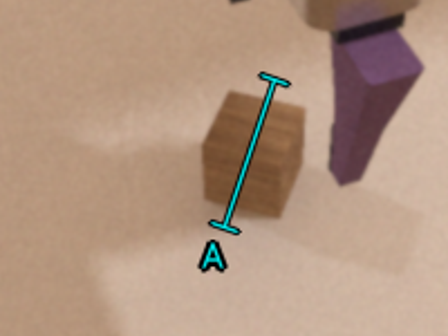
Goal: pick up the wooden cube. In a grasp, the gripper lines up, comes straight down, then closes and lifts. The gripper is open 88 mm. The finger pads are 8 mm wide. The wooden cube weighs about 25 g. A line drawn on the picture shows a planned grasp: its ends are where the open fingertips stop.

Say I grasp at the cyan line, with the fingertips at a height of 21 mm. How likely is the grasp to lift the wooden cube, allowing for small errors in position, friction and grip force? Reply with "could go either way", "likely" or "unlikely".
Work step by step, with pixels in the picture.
Open fingertips: (224, 227) and (274, 79)
Way in: clear.
The fingers overlap it by 14 mm from their tips.
Width at the pads: 34 mm
Once gripped, the pads press on it about 5° from head-on.
Weight: about 25 g
Center of mass: (254, 154), 2 mm horizontally from the middle of where it's gripped
The pads can hold that.
Answer: likely
